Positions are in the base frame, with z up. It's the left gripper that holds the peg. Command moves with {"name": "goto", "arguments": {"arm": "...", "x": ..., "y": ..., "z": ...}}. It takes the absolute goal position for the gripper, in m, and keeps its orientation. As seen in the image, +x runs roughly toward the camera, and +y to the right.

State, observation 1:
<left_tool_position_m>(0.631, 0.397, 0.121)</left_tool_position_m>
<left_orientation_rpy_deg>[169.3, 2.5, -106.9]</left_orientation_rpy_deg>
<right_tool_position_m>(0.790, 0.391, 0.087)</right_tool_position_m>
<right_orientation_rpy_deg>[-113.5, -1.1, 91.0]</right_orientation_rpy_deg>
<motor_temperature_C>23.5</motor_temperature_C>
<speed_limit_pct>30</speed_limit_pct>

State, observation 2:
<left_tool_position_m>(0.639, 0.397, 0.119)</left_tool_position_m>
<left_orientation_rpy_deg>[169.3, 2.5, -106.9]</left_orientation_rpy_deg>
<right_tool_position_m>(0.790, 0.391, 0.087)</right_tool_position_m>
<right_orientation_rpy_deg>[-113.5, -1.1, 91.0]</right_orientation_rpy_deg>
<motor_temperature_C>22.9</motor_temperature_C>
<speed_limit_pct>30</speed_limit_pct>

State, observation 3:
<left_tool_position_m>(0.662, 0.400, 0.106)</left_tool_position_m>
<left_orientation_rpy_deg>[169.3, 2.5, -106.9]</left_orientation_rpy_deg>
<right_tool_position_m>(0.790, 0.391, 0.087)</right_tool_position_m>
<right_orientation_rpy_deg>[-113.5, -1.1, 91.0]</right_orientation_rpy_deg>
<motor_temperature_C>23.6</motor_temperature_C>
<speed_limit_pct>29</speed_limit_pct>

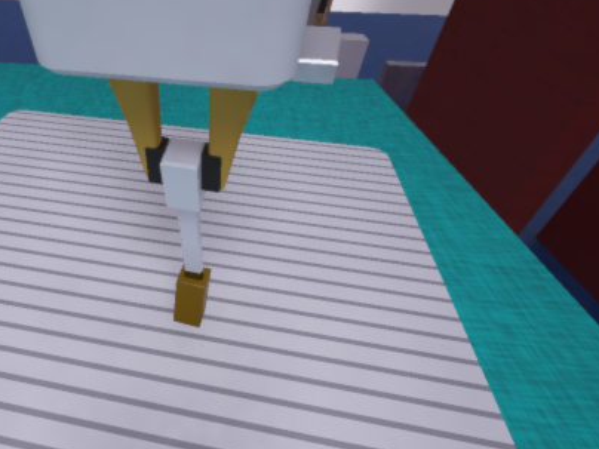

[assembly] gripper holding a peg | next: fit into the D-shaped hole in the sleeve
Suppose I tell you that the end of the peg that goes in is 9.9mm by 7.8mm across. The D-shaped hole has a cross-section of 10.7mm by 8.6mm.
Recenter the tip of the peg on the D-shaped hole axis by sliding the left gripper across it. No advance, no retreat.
{"name": "goto", "arguments": {"arm": "left", "x": 0.663, "y": 0.400, "z": 0.106}}

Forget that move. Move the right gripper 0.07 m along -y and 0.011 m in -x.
{"name": "goto", "arguments": {"arm": "right", "x": 0.779, "y": 0.321, "z": 0.087}}

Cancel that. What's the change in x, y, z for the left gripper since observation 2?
(0.023, 0.003, -0.013)
